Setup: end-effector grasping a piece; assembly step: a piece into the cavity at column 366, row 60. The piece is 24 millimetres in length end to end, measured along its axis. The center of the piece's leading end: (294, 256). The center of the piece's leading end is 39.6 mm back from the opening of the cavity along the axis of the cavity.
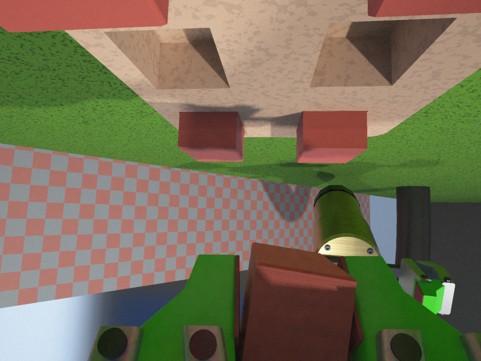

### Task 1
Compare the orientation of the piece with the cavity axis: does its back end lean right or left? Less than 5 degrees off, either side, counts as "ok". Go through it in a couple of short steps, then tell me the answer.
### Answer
Leading end at (294, 256)
20 mm back along its center line: (281, 349)
If it were straight, that would be at (293, 353)
The difference has a component of 12.5 px left
At about 4.77 px/mm, that's 12.5 / 4.77 = 2.6 mm
Its back end leans asin(2.6 / 20) = 7° that way, so its leading end points right
Final answer: Left
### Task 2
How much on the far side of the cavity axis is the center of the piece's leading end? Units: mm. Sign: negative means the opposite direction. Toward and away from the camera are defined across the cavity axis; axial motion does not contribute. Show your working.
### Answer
Leading end at (294, 256), cavity at (366, 60)
Gap along the axis ≈ 39.6 mm
Pushed straight in, it lands at (296, 84)
Its miss has a component of 17.6 px to the far side
Scale that way ≈ 1.88 px/mm
Offset = 17.6 / 1.88 = 9.4 mm
Final answer: 9.4
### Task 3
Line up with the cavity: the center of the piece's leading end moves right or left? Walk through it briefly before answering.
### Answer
Leading end at (294, 256), cavity at (366, 60)
Gap along the axis ≈ 39.6 mm
Pushed straight in, it lands at (296, 84)
Its miss has a component of 70.0 px left
Scale that way ≈ 4.87 px/mm
Offset = 70.0 / 4.87 = 14.4 mm
Final answer: Right
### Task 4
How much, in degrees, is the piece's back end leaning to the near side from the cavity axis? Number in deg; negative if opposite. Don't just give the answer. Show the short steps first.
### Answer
Leading end at (294, 256)
20 mm back along its center line: (281, 349)
If it were straight, that would be at (293, 353)
The difference has a component of 0.5 px to the far side
At about 1.94 px/mm, that's 0.5 / 1.94 = 0.3 mm
Its back end leans asin(0.3 / 20) = 1° that way, so its leading end points to the near side
Final answer: -1
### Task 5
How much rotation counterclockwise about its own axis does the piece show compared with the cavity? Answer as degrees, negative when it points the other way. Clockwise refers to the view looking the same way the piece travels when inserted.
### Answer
-5
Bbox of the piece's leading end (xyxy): [254, 242, 353, 278]
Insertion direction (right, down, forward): [0.03, -0.99, 0.12]
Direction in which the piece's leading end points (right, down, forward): [0.16, -0.99, 0.07]
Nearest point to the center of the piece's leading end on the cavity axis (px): (370, 269)
